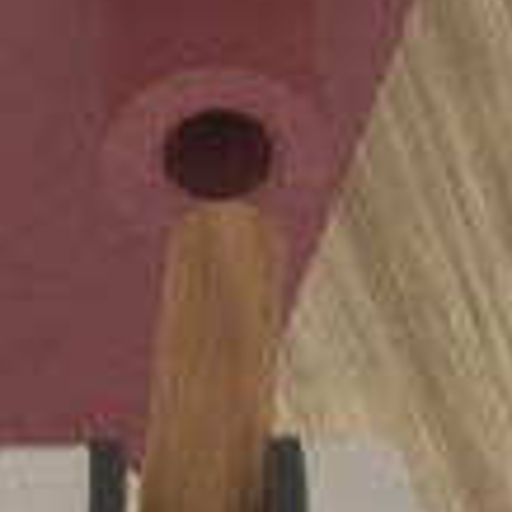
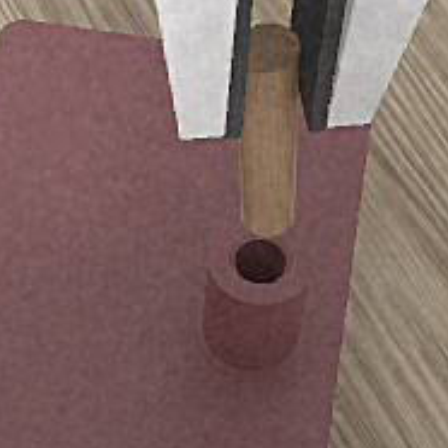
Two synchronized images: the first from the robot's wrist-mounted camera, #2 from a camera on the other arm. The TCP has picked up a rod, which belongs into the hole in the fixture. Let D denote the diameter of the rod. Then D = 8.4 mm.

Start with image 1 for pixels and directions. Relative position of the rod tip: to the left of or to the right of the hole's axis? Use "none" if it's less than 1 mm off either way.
none
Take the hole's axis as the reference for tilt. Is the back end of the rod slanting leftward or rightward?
It slants leftward.
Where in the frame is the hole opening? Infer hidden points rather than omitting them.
(218, 163)
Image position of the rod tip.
(227, 248)
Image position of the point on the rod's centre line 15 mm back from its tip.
(215, 380)
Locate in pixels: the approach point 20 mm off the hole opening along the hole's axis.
(227, 326)
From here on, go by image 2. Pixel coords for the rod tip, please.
(268, 214)
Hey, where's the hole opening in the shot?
(260, 258)
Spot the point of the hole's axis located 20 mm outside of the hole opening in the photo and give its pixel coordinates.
(271, 185)
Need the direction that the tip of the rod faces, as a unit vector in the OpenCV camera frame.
[0.11, 0.47, 0.88]
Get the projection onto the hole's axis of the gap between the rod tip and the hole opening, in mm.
11.7
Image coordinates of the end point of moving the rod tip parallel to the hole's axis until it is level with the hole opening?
(262, 254)
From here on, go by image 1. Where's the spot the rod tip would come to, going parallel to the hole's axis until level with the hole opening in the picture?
(222, 156)
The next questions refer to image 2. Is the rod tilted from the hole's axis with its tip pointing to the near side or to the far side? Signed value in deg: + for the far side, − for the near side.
+2
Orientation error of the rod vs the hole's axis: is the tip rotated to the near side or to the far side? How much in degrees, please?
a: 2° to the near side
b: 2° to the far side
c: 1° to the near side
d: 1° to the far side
b
